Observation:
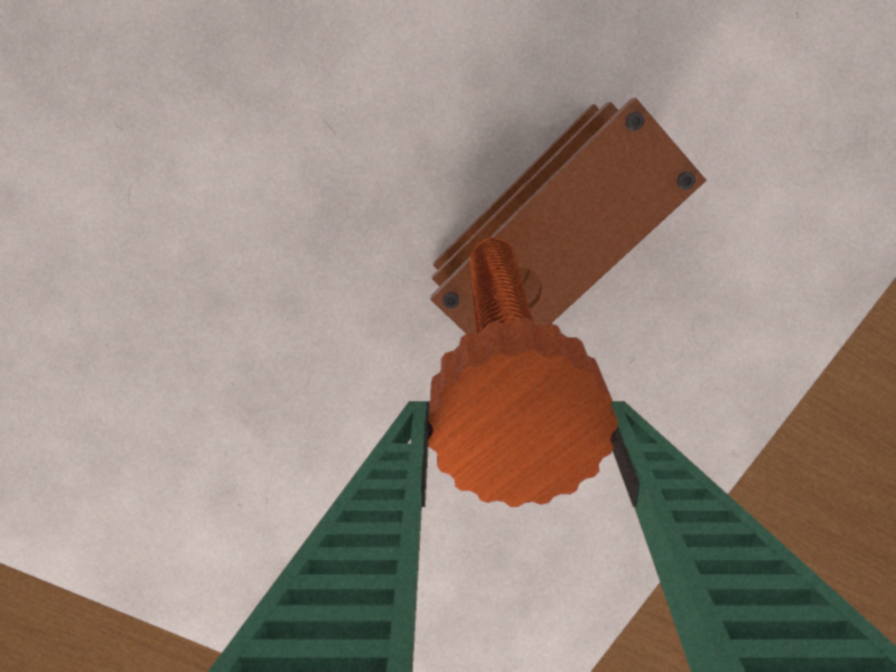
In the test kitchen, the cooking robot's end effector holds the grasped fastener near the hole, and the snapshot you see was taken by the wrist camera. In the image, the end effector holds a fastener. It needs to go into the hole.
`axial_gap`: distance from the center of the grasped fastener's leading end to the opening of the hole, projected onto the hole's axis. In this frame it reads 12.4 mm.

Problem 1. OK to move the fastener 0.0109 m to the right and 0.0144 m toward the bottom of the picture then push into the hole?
No. Swing the fastener's back end 9° toward the top of the picture, pivoting on its leading end. Then make that move, and guide it straight in.
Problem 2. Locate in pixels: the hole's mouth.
(518, 289)
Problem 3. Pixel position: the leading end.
(492, 258)
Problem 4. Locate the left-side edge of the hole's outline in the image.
(495, 289)
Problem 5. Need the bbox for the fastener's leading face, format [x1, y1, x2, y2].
[472, 238, 513, 277]
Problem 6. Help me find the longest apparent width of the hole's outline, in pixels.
47
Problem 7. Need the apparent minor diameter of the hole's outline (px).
44
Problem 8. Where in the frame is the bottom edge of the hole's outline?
(518, 312)
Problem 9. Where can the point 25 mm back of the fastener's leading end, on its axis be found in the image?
(497, 285)
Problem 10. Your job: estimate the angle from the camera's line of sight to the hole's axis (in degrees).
15
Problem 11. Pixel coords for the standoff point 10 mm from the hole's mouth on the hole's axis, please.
(522, 296)
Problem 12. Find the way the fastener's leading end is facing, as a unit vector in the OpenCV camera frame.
[0.00, -0.45, 0.89]
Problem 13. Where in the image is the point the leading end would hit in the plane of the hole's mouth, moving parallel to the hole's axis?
(490, 251)
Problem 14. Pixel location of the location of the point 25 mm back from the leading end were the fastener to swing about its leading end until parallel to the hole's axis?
(498, 273)
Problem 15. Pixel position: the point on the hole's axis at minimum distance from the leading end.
(522, 298)
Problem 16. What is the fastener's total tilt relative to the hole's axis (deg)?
9
